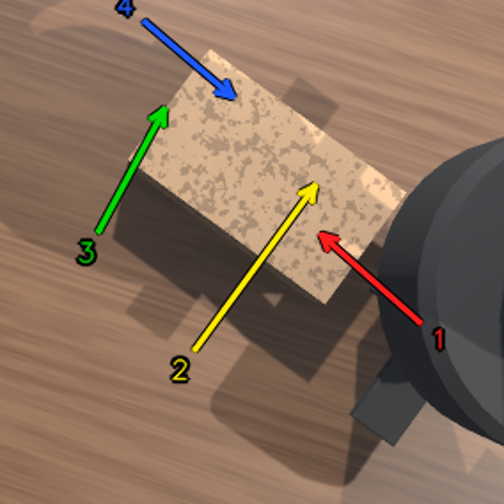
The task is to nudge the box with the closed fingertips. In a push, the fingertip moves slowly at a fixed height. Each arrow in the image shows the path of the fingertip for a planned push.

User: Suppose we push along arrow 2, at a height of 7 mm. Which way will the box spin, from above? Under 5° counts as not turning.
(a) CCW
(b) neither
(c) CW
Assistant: a
